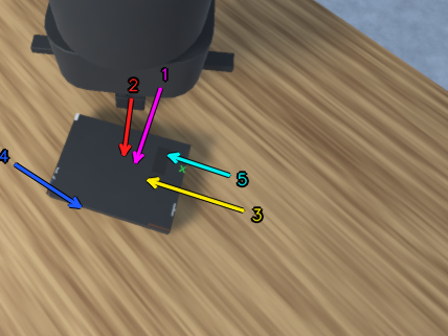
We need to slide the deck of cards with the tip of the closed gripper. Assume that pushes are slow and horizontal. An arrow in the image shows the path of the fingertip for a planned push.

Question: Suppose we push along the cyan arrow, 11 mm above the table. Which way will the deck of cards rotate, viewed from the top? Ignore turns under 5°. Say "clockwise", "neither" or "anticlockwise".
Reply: anticlockwise
